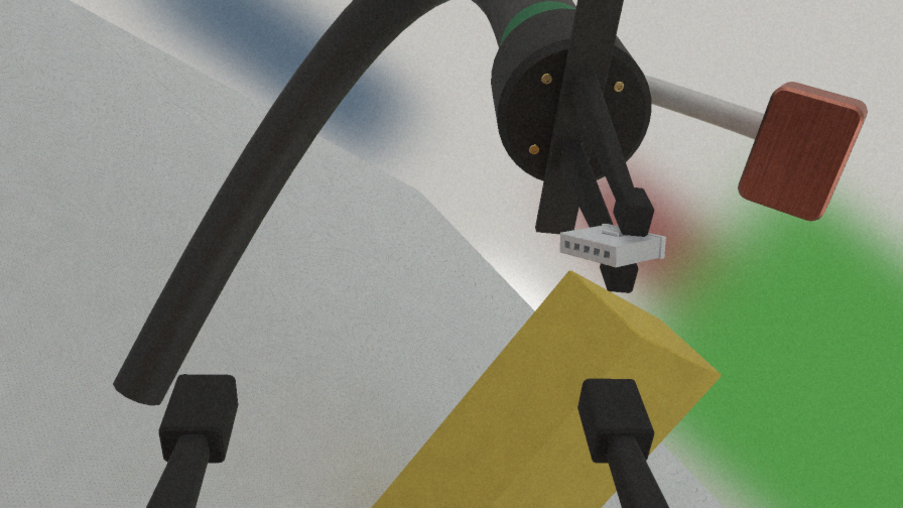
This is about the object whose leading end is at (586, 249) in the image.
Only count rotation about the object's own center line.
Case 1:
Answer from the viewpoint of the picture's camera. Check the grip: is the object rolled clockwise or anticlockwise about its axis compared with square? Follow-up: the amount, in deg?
Anticlockwise, 16°
